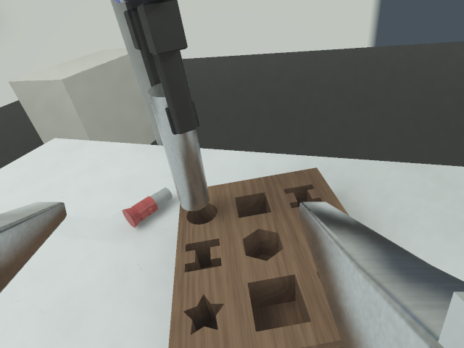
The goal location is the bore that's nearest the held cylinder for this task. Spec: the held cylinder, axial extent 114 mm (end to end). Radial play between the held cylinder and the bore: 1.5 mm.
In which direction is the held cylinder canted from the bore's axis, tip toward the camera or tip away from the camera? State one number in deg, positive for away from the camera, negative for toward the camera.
+6
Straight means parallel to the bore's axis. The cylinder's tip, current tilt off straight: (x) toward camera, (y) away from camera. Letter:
y
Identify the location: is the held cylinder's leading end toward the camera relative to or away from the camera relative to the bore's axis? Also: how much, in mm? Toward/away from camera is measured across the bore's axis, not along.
Toward, 1.3 mm
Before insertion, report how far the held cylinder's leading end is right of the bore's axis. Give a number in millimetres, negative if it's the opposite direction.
-3.3
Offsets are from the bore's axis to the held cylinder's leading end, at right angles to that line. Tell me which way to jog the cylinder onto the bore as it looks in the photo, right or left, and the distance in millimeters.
Right, 3.3 millimeters
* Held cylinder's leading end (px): (194, 200)
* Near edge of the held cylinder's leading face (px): (197, 210)
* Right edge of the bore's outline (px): (216, 209)
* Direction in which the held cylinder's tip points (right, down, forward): [0.09, 0.77, 0.63]
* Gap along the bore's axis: 19.6 mm
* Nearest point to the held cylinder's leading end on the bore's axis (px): (198, 198)
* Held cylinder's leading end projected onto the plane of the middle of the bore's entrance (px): (199, 215)
